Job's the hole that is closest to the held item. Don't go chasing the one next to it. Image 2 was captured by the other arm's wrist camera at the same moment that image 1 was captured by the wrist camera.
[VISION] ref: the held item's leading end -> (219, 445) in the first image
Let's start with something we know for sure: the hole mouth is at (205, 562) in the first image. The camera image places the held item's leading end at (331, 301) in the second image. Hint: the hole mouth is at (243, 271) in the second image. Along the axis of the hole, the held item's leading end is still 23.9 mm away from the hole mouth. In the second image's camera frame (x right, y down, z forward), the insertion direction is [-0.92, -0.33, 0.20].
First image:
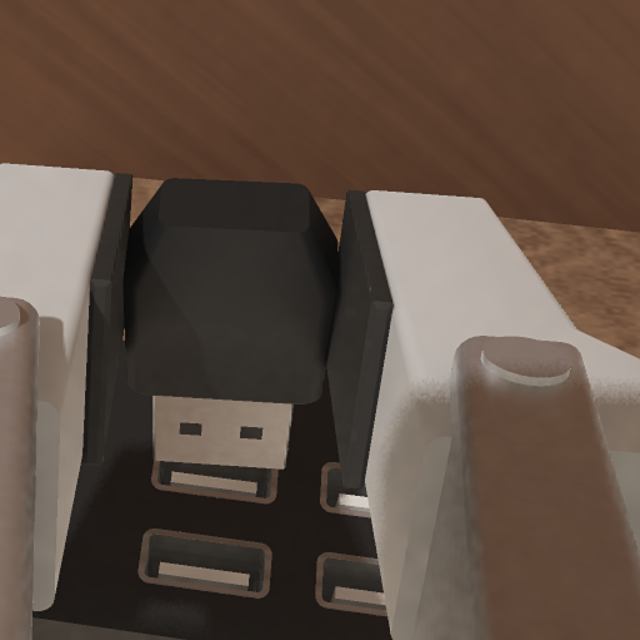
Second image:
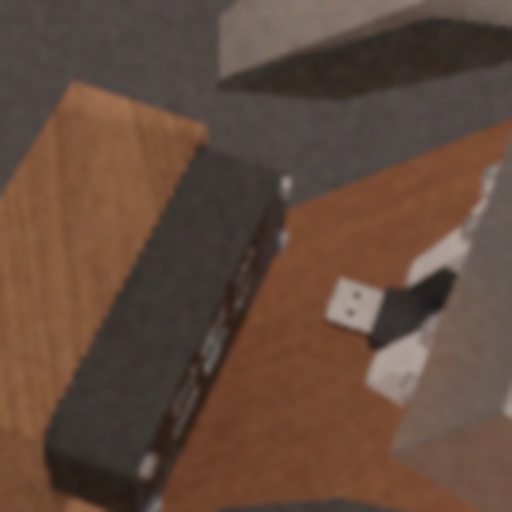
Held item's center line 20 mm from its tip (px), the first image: (228, 306)
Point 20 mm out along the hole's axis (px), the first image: (218, 467)
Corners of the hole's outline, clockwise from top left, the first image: (149, 533), (265, 549), (262, 593), (143, 576)
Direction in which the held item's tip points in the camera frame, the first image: [0.05, 0.64, 0.77]
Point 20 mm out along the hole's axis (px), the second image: (316, 296)
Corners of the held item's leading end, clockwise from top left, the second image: (339, 277), (338, 286), (323, 325), (324, 316)
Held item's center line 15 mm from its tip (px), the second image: (388, 320)
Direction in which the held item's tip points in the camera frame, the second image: [-0.94, -0.31, 0.15]
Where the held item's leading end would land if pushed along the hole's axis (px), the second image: (244, 270)
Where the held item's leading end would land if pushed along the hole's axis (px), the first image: (203, 562)
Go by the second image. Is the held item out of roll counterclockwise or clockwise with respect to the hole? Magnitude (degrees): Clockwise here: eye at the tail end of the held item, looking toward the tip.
Counterclockwise, 2.7 deg
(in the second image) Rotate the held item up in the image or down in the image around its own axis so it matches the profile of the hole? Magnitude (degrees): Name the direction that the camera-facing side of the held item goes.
Up, 2.7 deg
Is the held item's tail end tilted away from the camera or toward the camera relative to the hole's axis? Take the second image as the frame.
Away
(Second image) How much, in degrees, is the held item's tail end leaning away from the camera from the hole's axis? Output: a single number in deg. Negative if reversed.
2.9
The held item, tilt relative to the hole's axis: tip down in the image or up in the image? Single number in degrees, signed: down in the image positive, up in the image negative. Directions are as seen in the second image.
1.1
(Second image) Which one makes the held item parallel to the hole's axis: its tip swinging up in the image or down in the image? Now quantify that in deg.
Up, 1.1 deg
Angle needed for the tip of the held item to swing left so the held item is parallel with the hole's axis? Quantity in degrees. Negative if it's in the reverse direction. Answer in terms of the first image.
2.5
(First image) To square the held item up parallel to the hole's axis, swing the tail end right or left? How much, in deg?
Right, 2.5 deg
